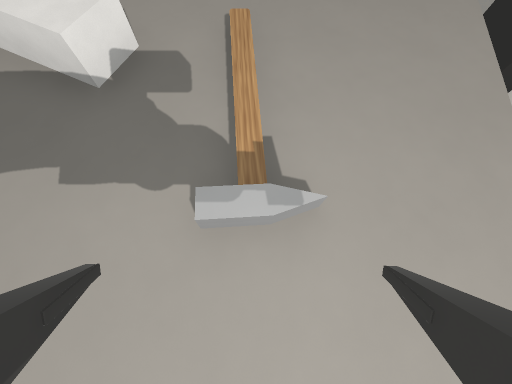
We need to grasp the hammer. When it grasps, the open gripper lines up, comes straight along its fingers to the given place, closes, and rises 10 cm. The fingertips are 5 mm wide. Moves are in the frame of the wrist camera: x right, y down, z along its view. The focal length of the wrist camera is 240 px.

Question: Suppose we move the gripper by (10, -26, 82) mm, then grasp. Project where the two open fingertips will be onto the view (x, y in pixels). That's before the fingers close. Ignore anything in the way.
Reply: (187, 196) and (336, 198)

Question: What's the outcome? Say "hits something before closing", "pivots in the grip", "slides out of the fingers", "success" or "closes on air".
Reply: success
